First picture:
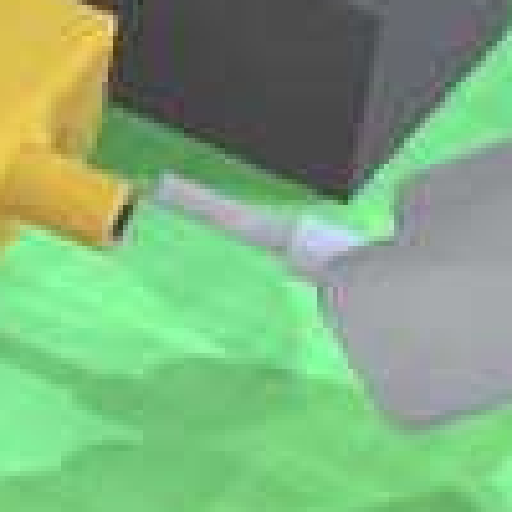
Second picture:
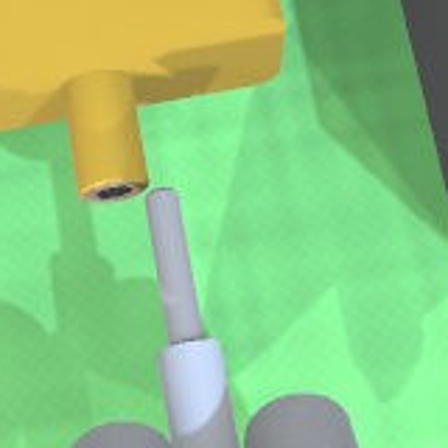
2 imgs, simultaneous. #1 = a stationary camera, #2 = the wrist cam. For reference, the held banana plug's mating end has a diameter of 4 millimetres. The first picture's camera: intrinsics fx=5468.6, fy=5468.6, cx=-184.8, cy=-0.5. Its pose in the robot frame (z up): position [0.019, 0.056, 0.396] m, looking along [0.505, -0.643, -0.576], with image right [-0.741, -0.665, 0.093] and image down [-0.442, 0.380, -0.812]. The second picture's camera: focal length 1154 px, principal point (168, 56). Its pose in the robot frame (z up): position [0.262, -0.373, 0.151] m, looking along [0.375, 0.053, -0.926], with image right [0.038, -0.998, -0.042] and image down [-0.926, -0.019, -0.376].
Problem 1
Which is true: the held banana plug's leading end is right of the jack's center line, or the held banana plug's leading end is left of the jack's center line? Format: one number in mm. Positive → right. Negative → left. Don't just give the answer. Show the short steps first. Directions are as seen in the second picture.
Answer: Tip at (159, 190), jack at (114, 192)
Gap along the axis ≈ 1.5 mm
Pushed straight in, it lands at (157, 178)
Its miss has a component of 45.2 px right
Scale that way ≈ 8.54 px/mm
Offset = 45.2 / 8.54 = 5.3 mm
=> 5.3

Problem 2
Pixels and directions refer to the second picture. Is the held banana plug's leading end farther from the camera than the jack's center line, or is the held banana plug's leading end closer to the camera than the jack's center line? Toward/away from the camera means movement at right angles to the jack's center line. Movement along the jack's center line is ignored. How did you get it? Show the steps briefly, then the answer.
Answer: The second picture: tip at (159, 190), jack at (114, 192)
The first picture: tip at (156, 186), jack at (121, 220)
Let g be the gap along the axis, d the offset away from the second picture's camera, and s the offset to the right in the second picture
s ≈ 5.3 mm
In the second picture it looks 0.7 mm out along the axis: 0.96 g + 0.28 d - 0.01 s = 0.7
In the first picture it looks -5.1 mm across the axis (down is positive): 0.79 d - 0.61 s = -5.1
Solving: g = 1.5 mm, d = -2.4 mm
=> Closer
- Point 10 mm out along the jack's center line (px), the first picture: (199, 252)
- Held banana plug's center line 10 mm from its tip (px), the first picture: (234, 218)
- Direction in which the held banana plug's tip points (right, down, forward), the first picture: [-0.86, -0.35, 0.36]
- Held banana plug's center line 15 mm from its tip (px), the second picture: (183, 319)
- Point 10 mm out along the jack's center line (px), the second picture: (127, 275)
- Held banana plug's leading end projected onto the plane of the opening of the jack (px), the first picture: (145, 182)
